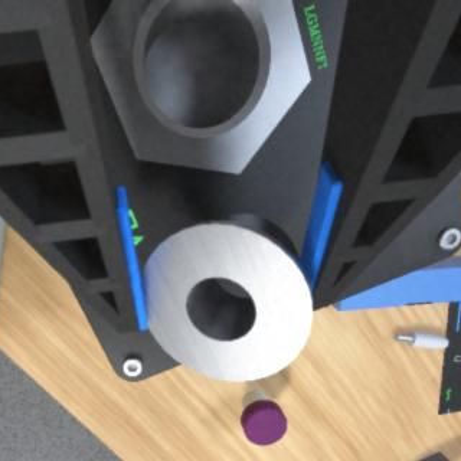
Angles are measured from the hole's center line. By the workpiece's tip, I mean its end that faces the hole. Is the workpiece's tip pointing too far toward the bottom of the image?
No

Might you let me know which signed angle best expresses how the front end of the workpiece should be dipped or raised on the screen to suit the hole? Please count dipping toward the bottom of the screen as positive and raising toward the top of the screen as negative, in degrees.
+12°

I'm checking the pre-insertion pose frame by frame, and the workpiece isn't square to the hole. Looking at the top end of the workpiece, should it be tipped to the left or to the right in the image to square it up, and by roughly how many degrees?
To the right, about 23°

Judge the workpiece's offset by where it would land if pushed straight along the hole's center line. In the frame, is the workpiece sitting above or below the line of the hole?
Below

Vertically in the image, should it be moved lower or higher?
Higher

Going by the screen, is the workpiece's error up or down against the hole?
The error is down on the screen.

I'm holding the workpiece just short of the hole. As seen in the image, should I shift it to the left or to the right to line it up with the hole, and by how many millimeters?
To the left, 8 mm
